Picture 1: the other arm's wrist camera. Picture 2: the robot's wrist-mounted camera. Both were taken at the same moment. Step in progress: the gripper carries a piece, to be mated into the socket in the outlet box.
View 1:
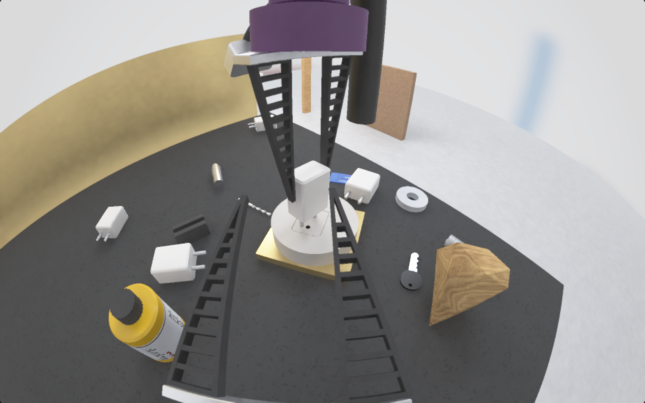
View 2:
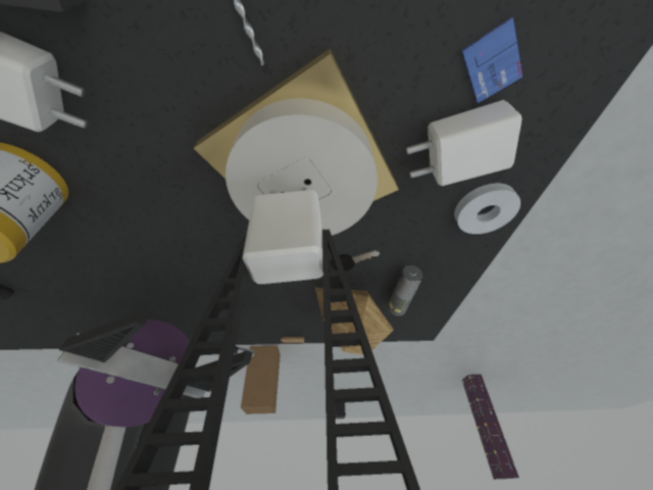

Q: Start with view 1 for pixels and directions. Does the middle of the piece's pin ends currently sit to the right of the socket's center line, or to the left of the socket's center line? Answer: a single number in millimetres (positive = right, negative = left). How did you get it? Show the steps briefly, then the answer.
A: Leading end at x=308, y=221, socket at x=310, y=220
Gap along the axis ≈ 1.5 mm
Pushed straight in, it lands at x=308, y=222
Its miss has a component of 2.5 px left
Scale that way ≈ 0.96 px/mm
Offset = 2.5 / 0.96 = 2.6 mm
Final answer: -2.6

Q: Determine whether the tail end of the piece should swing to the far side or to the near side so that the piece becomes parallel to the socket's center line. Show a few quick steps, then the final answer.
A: If it were straight, the piece would be seen about 45° from end-on
It's seen about 47° from end-on
Its tail end leans 47 - 45 = 2° to the far side, so its leading end points to the near side
Final answer: Near side

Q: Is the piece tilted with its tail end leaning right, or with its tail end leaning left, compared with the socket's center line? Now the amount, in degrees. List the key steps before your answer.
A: Leading end at x=308, y=221
50 mm back along its center line: x=308, y=180
If it were straight, that would be at x=307, y=182
The difference has a component of 0.7 px right
At about 1.12 px/mm, that's 0.7 / 1.12 = 0.6 mm
Its tail end leans asin(0.6 / 50) = 1° that way, so its leading end points left
Final answer: Right, 1°

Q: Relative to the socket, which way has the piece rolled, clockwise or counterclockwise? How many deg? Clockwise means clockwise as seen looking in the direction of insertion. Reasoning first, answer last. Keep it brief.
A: Across its leading end, its midline runs from x=300, y=227 to x=316, y=216
Matched to the socket, that would run from x=304, y=229 to x=312, y=214
So it's rolled about 26° clockwise
Final answer: Clockwise, 26°

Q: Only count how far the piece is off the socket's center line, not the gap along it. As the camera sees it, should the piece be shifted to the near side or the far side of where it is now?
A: the far side

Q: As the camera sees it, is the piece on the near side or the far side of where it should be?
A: the near side
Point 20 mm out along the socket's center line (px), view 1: x=310, y=206
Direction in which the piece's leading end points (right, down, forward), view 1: [-0.03, 0.79, 0.61]
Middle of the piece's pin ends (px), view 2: x=288, y=191
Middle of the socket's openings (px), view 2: x=295, y=188
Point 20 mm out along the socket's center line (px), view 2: x=293, y=210
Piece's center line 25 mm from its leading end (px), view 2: x=287, y=218
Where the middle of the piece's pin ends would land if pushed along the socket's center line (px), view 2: x=289, y=189
